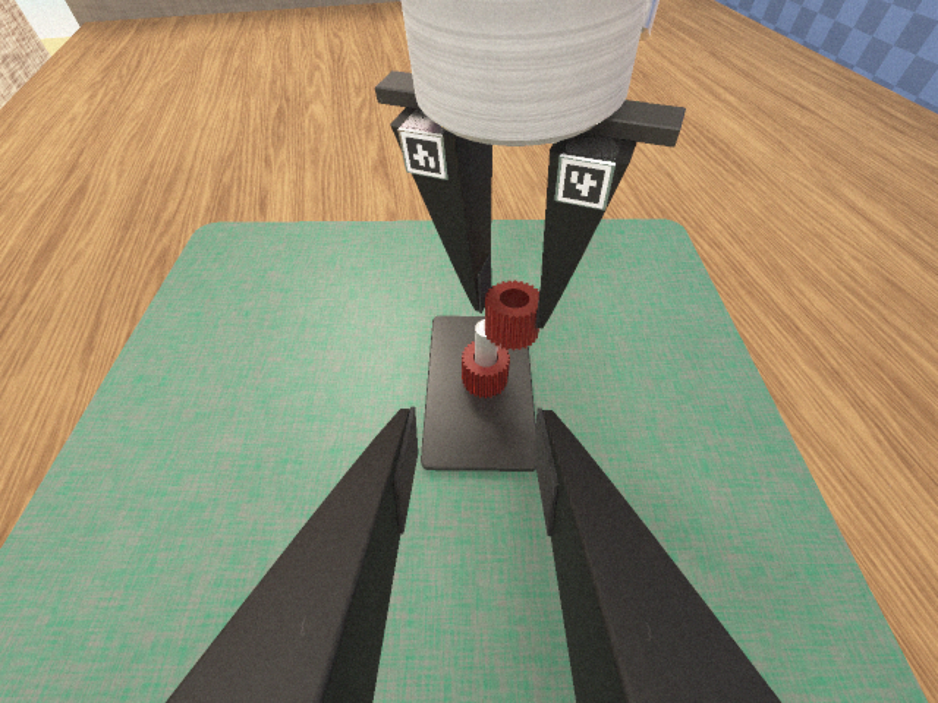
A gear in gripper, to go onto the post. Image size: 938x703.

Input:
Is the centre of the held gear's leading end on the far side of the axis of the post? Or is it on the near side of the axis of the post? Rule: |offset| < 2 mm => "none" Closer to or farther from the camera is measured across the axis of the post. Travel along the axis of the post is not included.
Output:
near side
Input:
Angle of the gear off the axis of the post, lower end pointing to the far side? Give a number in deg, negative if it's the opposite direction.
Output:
-4.1
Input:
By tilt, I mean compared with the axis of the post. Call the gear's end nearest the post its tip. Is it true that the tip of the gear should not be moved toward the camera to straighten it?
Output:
Yes
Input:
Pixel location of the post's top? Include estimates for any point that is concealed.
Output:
(487, 325)
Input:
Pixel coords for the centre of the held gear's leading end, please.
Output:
(511, 331)
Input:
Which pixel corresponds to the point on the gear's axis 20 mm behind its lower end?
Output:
(514, 303)
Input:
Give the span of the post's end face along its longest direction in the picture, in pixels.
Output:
17 px
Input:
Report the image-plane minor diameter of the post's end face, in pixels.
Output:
12 px
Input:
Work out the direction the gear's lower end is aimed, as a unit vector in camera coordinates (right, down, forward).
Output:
[0.00, 0.68, 0.73]
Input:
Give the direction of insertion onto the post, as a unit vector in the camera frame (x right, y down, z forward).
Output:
[0.00, 0.62, 0.78]
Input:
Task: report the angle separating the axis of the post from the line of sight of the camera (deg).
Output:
42.0°
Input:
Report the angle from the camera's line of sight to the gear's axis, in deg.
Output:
45.7°
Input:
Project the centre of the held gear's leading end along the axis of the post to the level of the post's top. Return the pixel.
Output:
(511, 332)
